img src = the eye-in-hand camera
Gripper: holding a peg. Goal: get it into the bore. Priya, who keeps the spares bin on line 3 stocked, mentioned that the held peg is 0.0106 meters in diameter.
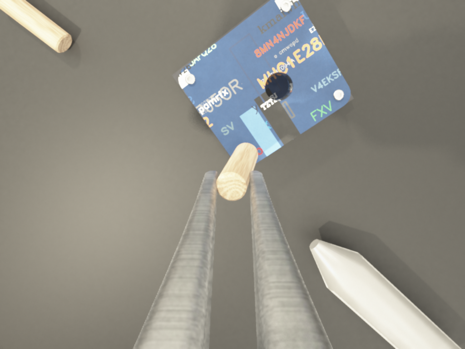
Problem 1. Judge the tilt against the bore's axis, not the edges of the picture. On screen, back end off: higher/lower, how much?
Lower, 5°

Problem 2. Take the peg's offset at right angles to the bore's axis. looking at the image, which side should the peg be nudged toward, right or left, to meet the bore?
right

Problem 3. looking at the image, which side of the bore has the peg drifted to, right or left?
left

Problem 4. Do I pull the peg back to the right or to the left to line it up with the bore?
right

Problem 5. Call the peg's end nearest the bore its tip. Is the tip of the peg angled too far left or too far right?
Too far right

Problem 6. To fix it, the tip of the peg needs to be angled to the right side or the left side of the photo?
It needs to be angled to the left side.

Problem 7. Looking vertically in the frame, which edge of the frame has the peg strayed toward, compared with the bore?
The bottom edge
